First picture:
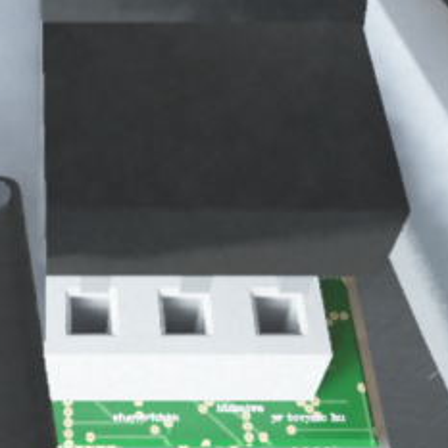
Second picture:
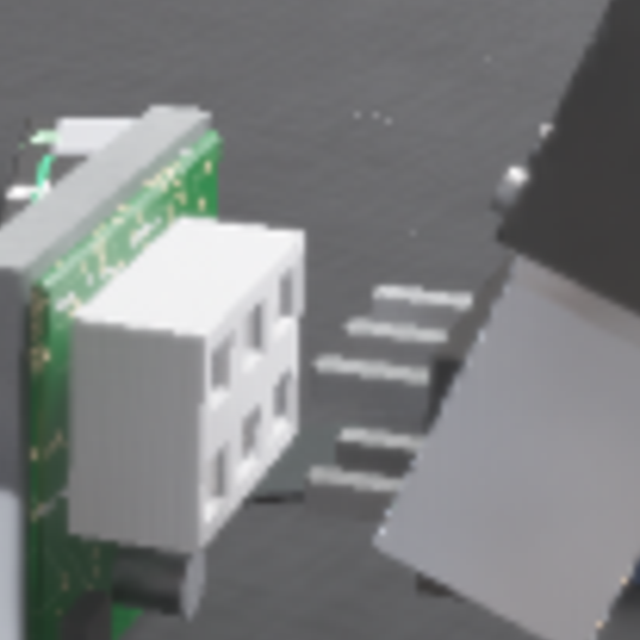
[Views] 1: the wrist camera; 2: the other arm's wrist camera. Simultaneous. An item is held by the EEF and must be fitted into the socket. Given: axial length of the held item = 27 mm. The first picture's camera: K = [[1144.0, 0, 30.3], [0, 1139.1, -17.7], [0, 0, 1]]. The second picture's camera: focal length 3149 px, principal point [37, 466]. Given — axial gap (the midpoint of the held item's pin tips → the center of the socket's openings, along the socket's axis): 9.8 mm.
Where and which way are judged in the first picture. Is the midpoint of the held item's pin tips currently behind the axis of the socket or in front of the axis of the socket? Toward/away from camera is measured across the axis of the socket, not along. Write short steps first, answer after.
The first picture: leading end at [188, 236], socket at [180, 269]
The second picture: leading end at [343, 395], socket at [252, 388]
Let g be the gap along the axis, d the offset away from the first picture's camera, and s the offset to the right in the first picture
s ≈ 0.1 mm
In the first picture it looks 4.2 mm out along the axis: 0.48 g + 0.87 d = 4.2
In the second picture it looks 9.4 mm out along the axis: 0.97 g + 0.03 d - 0.25 s = 9.4
Solving: g = 9.7 mm, d = -0.5 mm
So: in front
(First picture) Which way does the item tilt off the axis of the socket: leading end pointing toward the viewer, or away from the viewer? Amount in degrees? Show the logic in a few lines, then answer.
Leading end at [188, 236]
20 mm back along its center line: [206, 146]
If it were straight, that would be at [206, 146]
The difference has a component of 0.0 px away from the viewer
At about 7.31 px/mm, that's 0.0 / 7.31 = 0.0 mm
Its rear end leans asin(0.0 / 20) = 0° that way
So: 0°
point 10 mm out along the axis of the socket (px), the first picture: [188, 230]
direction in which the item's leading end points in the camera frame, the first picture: [0.00, 0.67, 0.74]
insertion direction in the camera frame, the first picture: [0.00, 0.67, 0.74]
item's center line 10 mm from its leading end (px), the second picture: [437, 408]
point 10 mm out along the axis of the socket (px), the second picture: [344, 401]
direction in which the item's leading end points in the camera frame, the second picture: [-0.94, -0.14, 0.31]
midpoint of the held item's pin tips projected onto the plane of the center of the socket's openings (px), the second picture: [253, 382]
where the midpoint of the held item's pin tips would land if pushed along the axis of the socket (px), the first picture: [180, 273]
